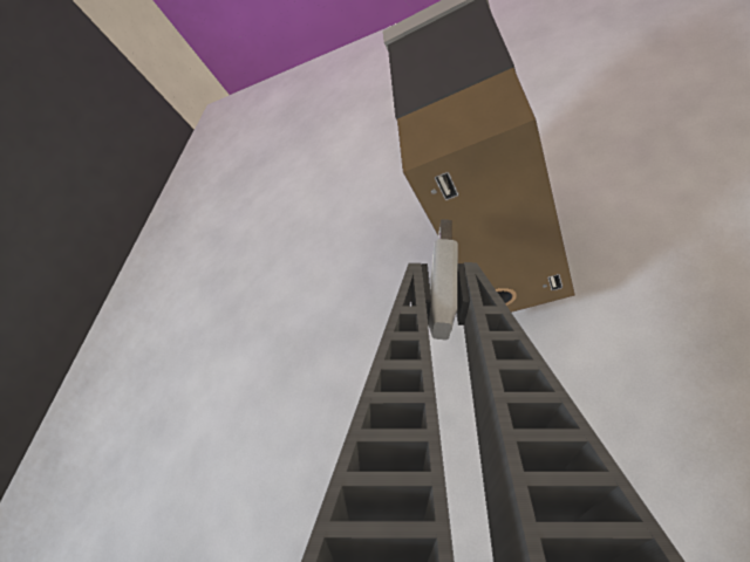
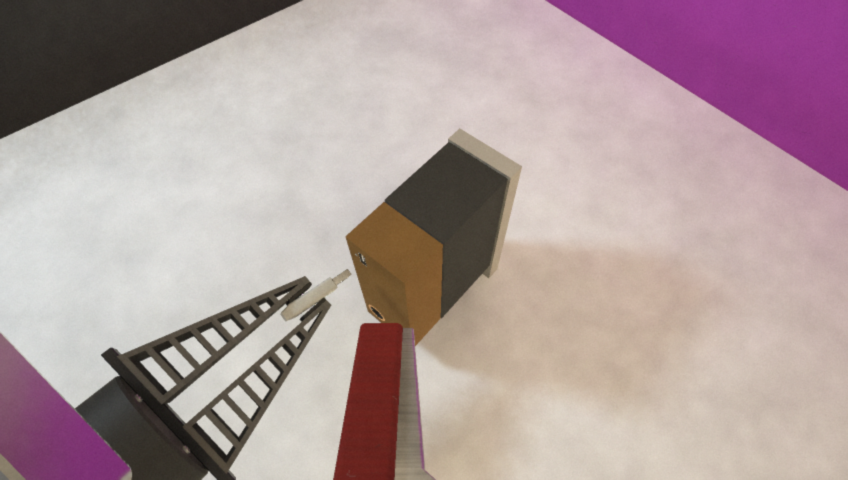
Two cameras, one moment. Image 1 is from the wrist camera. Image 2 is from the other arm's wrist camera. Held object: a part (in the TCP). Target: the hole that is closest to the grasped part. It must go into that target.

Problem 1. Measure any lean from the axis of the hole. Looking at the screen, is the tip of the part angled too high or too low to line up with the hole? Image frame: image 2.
Too low

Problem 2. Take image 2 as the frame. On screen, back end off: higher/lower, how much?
Higher, 9°

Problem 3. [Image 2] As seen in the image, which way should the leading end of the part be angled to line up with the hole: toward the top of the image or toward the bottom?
top

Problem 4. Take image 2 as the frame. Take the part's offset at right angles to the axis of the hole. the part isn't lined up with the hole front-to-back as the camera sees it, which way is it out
back, away from the camera
